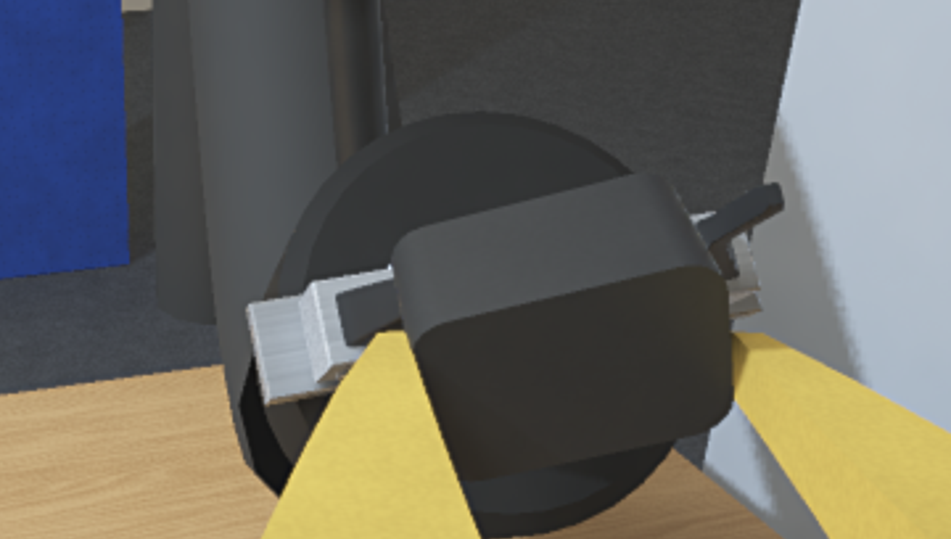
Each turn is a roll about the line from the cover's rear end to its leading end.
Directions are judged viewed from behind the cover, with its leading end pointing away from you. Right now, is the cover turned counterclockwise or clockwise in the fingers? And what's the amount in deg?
counterclockwise, 17 degrees
